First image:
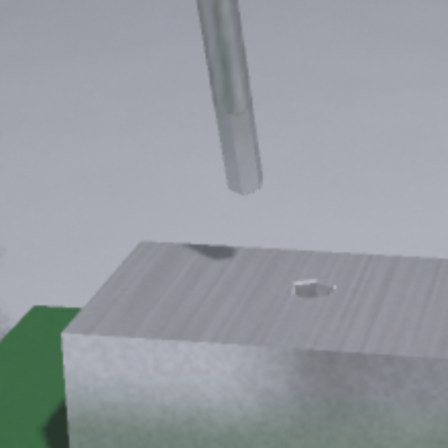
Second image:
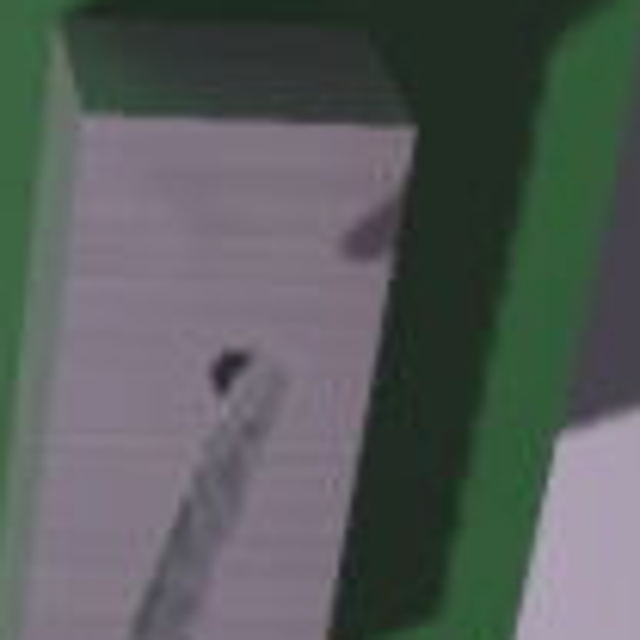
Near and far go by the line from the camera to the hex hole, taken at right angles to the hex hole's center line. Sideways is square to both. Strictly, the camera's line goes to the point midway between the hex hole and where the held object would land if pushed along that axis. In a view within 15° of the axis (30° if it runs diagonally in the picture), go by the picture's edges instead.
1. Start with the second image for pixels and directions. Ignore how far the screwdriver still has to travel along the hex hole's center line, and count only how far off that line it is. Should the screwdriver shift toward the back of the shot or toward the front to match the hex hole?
Toward the back

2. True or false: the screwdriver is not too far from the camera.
True

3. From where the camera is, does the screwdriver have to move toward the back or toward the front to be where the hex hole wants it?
back

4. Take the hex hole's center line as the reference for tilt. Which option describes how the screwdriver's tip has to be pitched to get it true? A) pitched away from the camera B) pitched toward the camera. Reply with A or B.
B

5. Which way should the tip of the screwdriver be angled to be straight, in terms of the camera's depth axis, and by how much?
Toward the camera, 9°

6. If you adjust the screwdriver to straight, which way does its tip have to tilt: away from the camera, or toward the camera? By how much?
Toward the camera, 9 degrees

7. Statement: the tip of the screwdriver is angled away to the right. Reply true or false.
true

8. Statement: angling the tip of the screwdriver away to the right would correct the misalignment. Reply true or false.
false

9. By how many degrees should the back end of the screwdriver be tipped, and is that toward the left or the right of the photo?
18°, toward the right.
